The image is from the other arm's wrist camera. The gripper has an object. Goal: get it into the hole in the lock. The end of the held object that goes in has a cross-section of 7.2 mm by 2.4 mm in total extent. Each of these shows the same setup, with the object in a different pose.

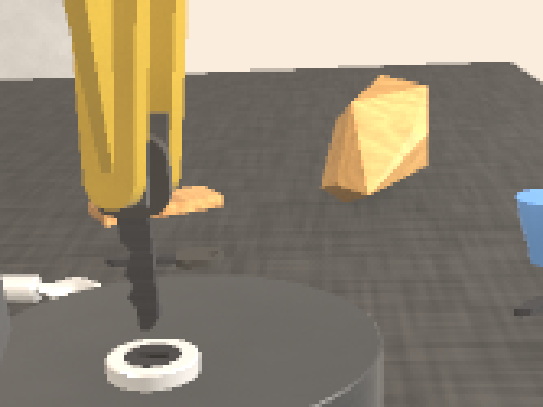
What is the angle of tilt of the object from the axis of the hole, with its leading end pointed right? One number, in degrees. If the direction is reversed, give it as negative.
+1.3
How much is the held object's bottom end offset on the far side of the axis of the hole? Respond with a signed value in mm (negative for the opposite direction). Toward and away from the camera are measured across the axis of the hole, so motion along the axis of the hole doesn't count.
+9.1
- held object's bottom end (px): (146, 328)
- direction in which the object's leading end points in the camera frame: [0.06, 0.93, 0.37]

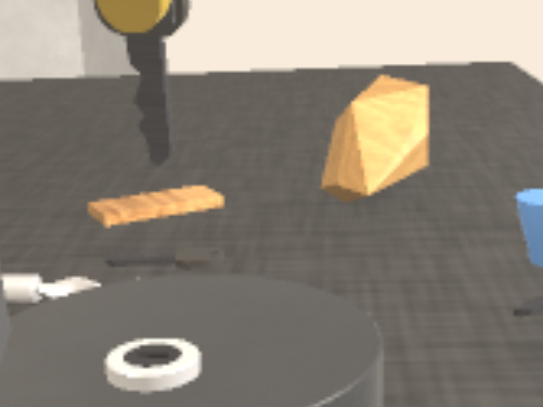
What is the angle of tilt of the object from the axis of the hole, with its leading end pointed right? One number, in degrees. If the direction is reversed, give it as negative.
+1.8
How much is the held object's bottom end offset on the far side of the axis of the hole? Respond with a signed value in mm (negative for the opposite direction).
-3.4
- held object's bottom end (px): (158, 162)
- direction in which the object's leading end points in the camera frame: [0.04, 0.84, 0.54]

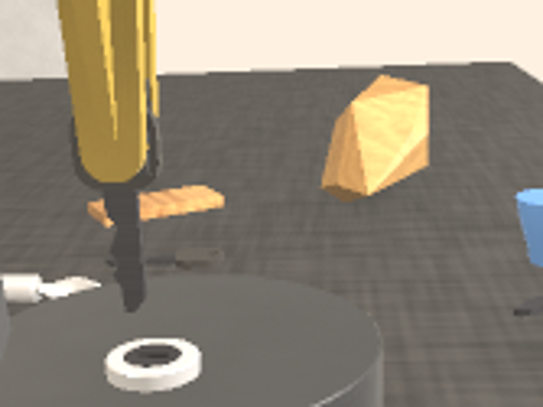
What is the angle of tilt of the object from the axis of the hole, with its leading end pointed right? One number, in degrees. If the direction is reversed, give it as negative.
+0.4
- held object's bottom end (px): (131, 309)
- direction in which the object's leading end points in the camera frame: [0.05, 0.94, 0.34]

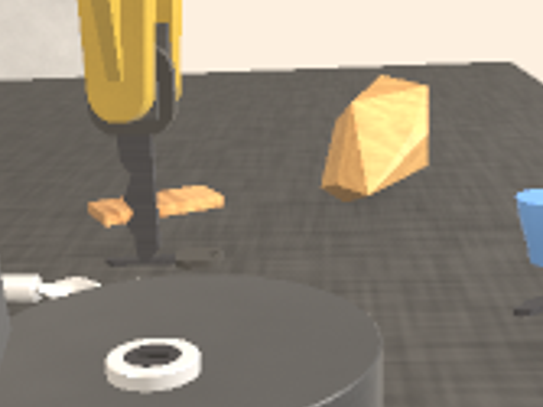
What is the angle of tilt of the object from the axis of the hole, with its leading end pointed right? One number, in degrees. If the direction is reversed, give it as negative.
-0.2
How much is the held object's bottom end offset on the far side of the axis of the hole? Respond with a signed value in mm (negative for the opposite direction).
0.0
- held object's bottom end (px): (144, 260)
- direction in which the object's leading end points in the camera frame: [0.04, 0.95, 0.30]

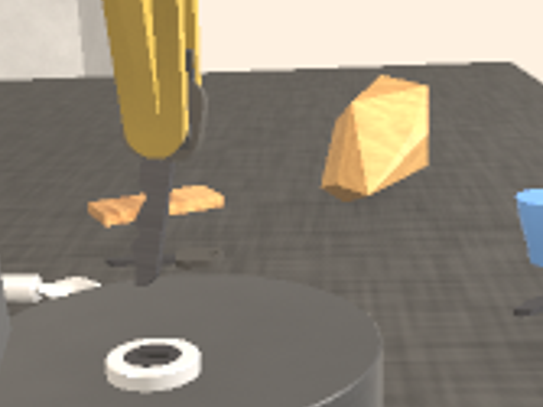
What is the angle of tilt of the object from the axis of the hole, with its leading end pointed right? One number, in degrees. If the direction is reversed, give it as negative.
-12.6
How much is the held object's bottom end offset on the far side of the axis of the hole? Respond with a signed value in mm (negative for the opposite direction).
+0.4
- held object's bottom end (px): (140, 286)
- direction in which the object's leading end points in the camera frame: [-0.14, 0.99, 0.06]

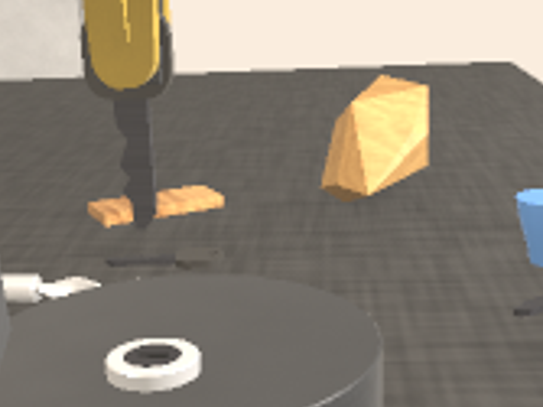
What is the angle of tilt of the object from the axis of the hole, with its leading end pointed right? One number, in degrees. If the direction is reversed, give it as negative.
0.0
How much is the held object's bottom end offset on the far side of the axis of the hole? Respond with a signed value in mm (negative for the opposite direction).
0.0
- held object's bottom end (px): (141, 227)
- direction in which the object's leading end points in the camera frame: [0.05, 0.95, 0.30]

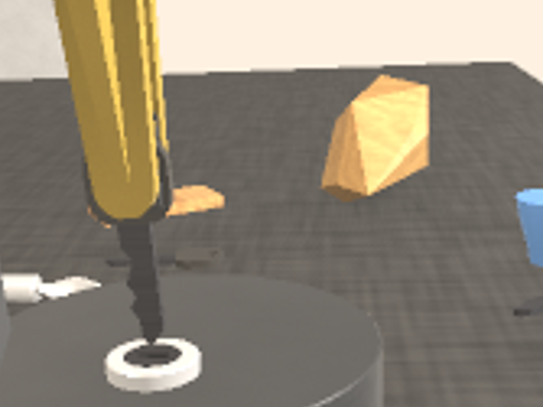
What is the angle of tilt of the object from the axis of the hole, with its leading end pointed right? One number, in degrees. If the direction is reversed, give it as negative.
+3.0
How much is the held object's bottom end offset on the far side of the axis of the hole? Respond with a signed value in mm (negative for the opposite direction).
-0.1
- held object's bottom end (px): (150, 340)
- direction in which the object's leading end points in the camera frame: [0.09, 0.94, 0.33]

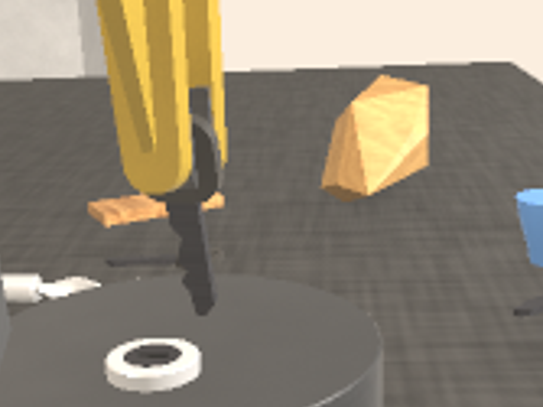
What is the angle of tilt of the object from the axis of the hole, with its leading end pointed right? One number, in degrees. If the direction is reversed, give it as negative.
+5.6
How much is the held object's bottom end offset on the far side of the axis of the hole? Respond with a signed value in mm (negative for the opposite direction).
-3.4
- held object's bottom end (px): (202, 312)
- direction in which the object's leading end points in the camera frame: [0.12, 0.86, 0.50]
